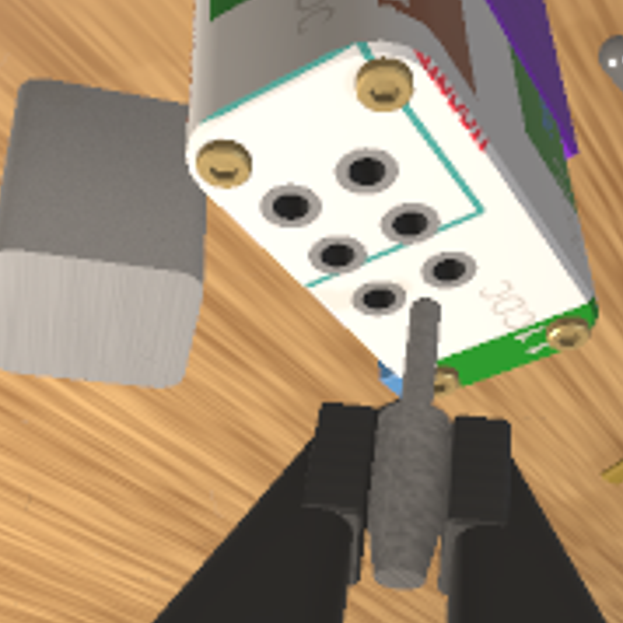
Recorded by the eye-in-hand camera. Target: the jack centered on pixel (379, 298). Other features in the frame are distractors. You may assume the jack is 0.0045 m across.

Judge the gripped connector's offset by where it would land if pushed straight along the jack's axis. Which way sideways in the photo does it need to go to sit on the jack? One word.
left
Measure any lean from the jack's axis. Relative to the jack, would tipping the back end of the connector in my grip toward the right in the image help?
Yes
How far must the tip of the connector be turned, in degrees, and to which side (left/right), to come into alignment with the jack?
9.3 degrees, left
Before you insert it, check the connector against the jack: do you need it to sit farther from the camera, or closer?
Farther
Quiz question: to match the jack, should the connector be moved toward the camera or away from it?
Away from it
